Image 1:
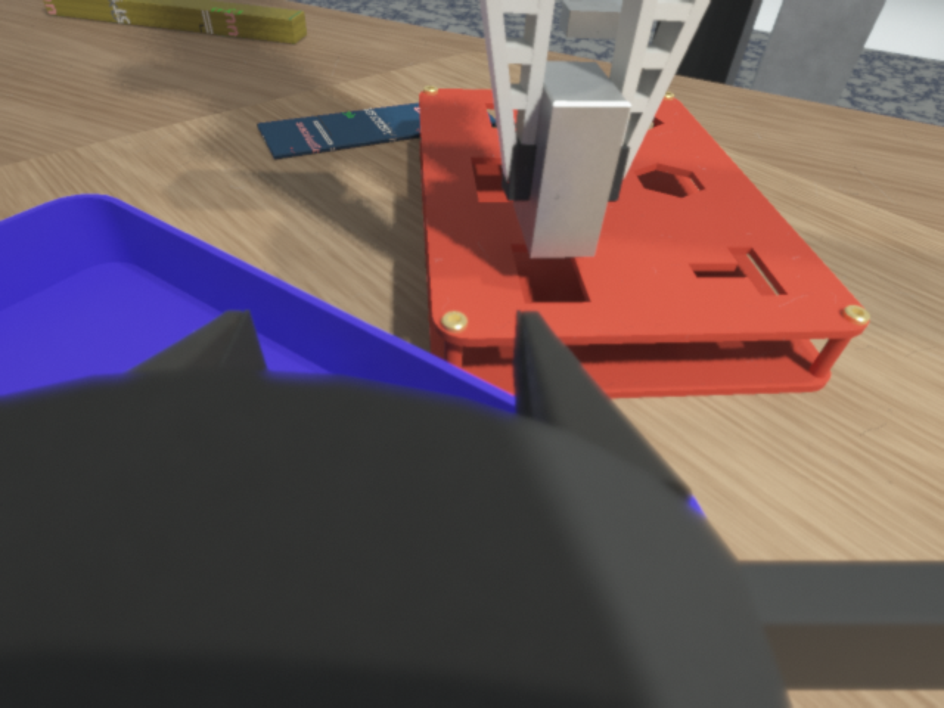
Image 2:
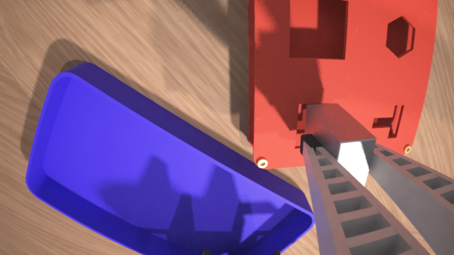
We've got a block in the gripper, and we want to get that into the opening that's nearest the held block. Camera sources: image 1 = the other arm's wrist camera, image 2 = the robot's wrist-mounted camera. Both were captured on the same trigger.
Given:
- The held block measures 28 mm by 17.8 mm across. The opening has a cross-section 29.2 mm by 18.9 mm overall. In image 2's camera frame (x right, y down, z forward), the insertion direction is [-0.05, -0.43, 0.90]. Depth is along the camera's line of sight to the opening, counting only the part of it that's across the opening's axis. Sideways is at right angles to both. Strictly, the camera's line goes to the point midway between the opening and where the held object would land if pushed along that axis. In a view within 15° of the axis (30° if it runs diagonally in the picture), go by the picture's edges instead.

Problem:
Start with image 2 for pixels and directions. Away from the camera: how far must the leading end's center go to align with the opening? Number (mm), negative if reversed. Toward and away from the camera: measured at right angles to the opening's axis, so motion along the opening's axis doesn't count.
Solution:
+3.6
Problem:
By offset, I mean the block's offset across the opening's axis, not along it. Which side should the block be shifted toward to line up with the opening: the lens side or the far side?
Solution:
the far side
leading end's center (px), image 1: (551, 230)
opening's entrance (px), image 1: (548, 271)
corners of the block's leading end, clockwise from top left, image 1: (514, 206), (568, 205), (591, 256), (531, 258)
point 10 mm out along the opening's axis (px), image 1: (553, 243)
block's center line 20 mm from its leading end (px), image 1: (562, 164)
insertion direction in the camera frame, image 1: [-0.05, 0.72, 0.69]
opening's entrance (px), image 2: (311, 126)
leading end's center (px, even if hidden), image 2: (319, 127)
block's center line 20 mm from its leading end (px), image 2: (334, 145)
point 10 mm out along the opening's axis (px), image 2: (317, 134)
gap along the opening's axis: 11.1 mm
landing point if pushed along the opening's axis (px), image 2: (312, 119)
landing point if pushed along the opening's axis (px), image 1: (545, 262)
